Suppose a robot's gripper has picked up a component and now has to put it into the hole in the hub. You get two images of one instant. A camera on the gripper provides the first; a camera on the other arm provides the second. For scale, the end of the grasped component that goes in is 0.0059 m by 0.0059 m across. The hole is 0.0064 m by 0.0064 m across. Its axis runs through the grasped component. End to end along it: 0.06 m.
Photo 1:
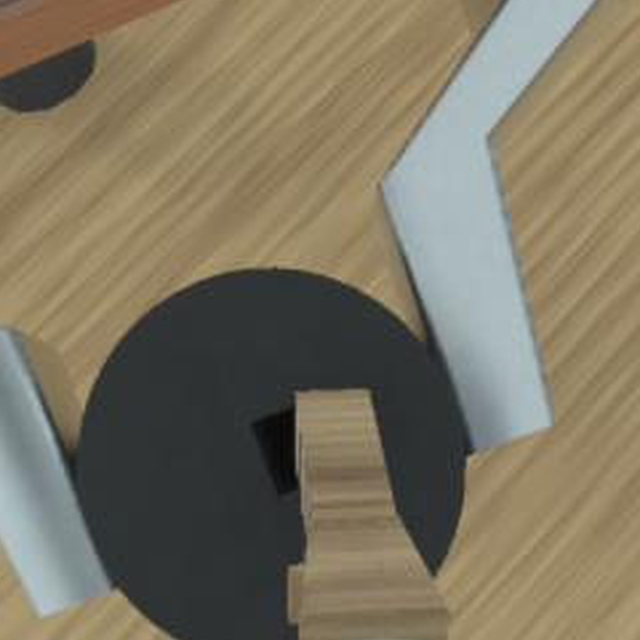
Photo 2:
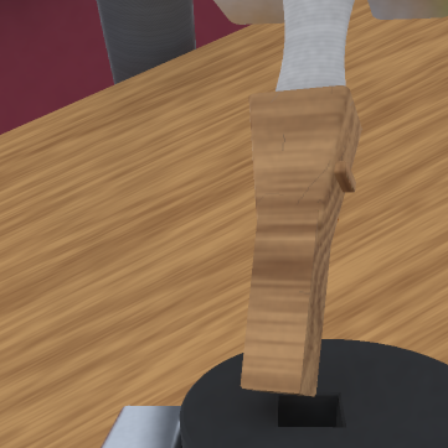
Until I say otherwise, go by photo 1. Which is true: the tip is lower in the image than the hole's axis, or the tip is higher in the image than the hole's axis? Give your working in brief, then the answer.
Tip at (330, 421), hole at (301, 447)
Gap along the axis ≈ 2.5 mm
Pushed straight in, it lands at (330, 420)
Its miss has a component of 26.8 px up in the image
Scale that way ≈ 12.28 px/mm
Offset = 26.8 / 12.28 = 2.2 mm
Answer: Higher
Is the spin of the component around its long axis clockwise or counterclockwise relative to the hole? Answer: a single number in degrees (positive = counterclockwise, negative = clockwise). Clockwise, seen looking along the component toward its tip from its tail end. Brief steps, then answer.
Across its tip, its midline runs from (294, 422) to (366, 419)
Matched to the hole, that would run from (296, 432) to (364, 409)
So it's rolled about 19° clockwise
Answer: -19
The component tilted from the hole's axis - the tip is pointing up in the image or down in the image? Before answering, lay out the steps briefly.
Tip at (330, 421)
20 mm back along its center line: (359, 580)
If it were straight, that would be at (335, 429)
The difference has a component of 154.4 px down in the image
At about 14.99 px/mm, that's 154.4 / 14.99 = 10.3 mm
Its tail end leans asin(10.3 / 20) = 31° that way, so its tip points up in the image
Answer: Up
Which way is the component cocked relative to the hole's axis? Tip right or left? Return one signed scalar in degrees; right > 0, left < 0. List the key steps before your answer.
Tip at (330, 421)
20 mm back along its center line: (359, 580)
If it were straight, that would be at (335, 429)
The difference has a component of 25.8 px right
At about 14.74 px/mm, that's 25.8 / 14.74 = 1.8 mm
Its tail end leans asin(1.8 / 20) = 5° that way, so its tip points left
Answer: -5
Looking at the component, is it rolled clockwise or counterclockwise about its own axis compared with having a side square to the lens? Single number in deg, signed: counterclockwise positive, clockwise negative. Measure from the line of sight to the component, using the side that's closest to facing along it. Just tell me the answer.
-10
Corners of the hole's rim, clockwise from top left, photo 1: (251, 423), (323, 395), (349, 470), (279, 496)
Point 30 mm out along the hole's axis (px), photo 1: (296, 472)
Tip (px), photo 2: (279, 392)
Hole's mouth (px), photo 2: (309, 408)
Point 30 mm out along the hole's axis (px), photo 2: (320, 61)
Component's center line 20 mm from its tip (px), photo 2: (299, 191)
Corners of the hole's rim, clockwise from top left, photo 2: (278, 393), (338, 393), (343, 425), (277, 425)
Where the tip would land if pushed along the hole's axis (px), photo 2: (279, 414)
